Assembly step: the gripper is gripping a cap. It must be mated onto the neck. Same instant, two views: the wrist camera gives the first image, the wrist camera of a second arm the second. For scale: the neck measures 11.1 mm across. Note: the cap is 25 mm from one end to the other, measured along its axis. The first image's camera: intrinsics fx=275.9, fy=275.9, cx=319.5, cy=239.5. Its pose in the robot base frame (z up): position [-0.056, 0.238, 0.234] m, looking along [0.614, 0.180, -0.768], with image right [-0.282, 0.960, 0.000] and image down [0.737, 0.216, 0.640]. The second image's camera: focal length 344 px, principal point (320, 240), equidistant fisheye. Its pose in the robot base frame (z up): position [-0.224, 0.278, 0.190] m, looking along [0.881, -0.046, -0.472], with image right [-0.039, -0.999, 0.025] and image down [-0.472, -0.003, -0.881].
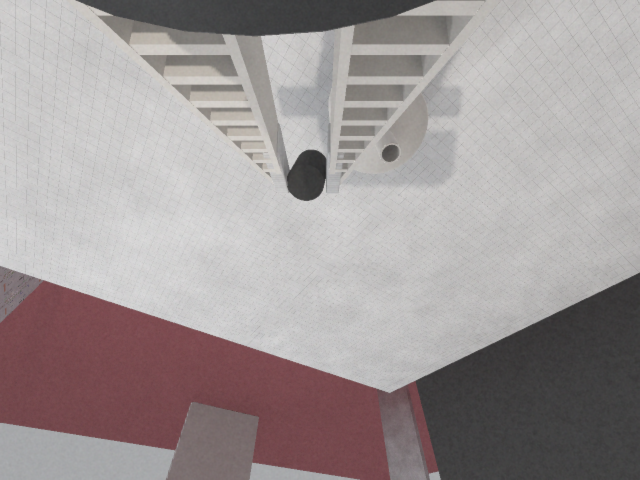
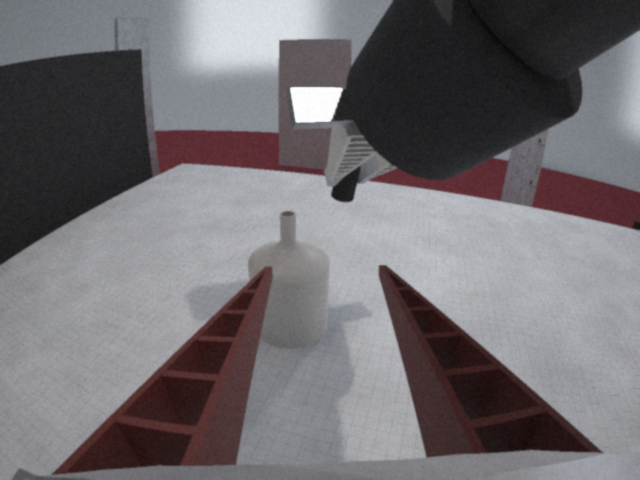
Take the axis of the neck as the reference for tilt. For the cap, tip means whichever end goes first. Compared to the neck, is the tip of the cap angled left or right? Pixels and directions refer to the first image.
Right.
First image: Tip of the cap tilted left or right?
Right
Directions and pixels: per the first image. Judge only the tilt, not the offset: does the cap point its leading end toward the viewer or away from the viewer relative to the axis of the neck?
Away
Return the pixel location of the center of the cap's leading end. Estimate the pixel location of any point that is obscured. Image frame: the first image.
(312, 165)
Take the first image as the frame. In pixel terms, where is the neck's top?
(390, 153)
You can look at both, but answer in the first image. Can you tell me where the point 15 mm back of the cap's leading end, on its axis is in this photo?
(308, 175)
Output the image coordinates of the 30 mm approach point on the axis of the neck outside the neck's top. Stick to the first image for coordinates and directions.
(404, 181)
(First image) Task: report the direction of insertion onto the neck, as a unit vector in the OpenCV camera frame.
[0.00, -0.64, 0.77]
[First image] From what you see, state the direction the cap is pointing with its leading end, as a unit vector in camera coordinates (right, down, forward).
[0.09, -0.53, 0.84]
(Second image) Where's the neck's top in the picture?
(287, 213)
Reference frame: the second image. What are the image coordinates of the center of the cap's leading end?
(342, 197)
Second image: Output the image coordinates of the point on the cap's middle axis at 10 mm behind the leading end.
(344, 184)
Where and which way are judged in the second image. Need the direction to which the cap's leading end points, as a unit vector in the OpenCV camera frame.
[-0.16, 0.82, 0.55]
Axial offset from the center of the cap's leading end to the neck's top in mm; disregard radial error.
7 mm
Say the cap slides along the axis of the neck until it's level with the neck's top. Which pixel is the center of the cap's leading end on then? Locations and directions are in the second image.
(341, 205)
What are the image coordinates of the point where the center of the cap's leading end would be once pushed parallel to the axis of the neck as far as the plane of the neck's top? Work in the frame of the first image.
(312, 160)
